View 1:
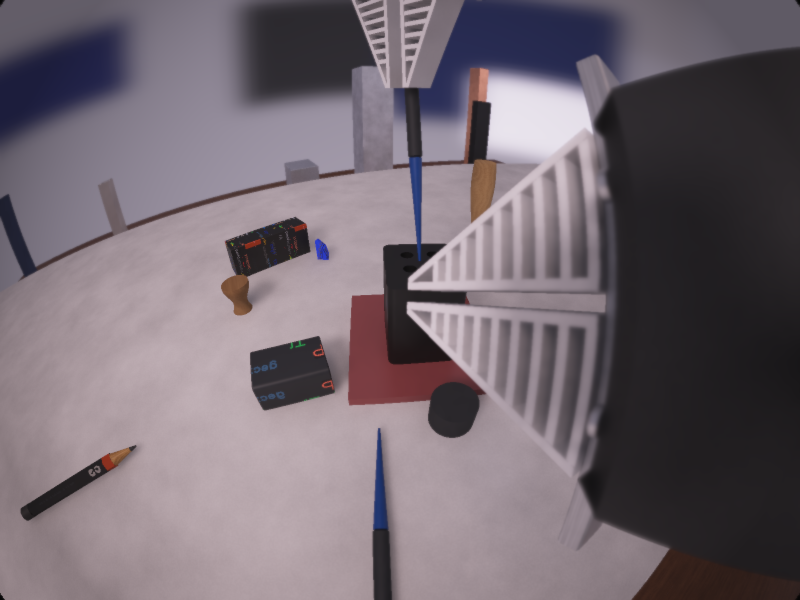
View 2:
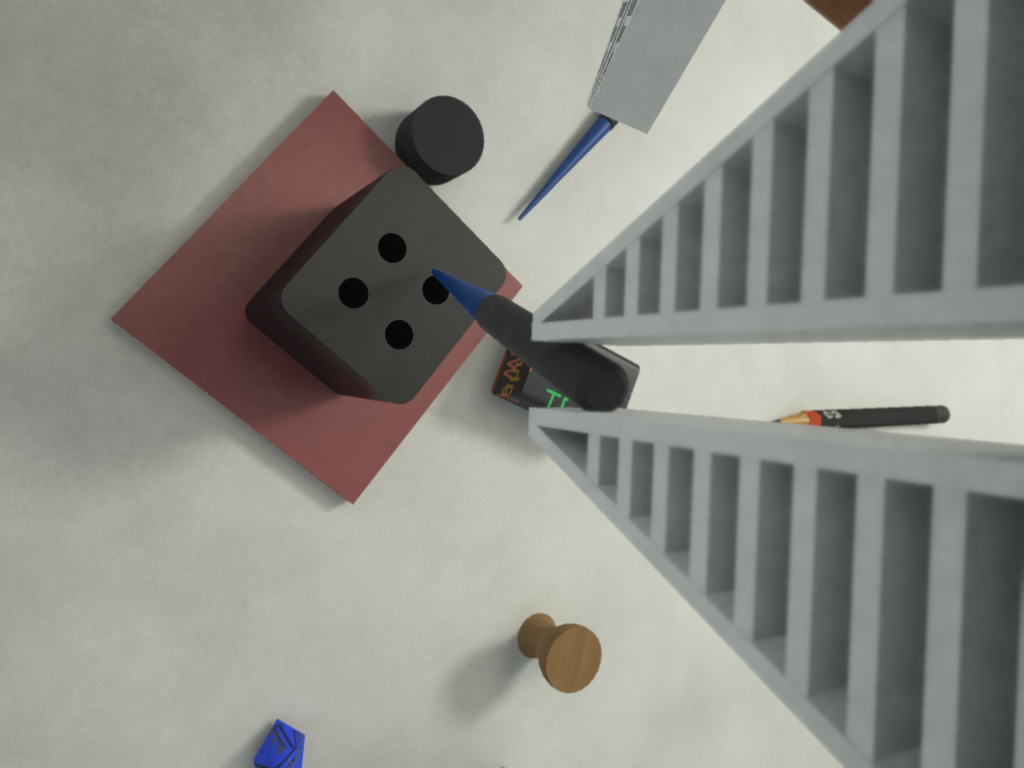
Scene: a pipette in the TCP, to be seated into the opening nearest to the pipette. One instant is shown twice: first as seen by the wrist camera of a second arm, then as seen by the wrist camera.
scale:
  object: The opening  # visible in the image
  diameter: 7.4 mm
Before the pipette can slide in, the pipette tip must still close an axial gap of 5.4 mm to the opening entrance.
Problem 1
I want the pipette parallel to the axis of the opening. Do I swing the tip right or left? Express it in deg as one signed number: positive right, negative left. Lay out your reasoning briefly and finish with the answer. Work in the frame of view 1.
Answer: Tip at (419, 260)
50 mm back along its center line: (415, 162)
If it were straight, that would be at (424, 164)
The difference has a component of 8.8 px left
At about 2.14 px/mm, that's 8.8 / 2.14 = 4.1 mm
Its tail end leans asin(4.1 / 50) = 5° that way, so its tip points right
=> -5

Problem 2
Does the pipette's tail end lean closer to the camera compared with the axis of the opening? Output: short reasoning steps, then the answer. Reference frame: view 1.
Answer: If it were straight, the pipette would be seen about 60° from end-on
It's seen about 77° from end-on
Its tail end leans 77 - 60 = 17° farther from the camera, so its tip points closer to the camera
=> no
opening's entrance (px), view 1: (410, 268)
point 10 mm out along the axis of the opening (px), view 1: (410, 252)
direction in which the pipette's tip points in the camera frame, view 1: [0.05, 0.94, 0.34]
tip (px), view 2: (433, 271)
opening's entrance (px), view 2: (435, 290)
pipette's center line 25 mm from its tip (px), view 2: (457, 288)
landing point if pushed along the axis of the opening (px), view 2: (425, 273)
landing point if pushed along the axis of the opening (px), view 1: (419, 269)
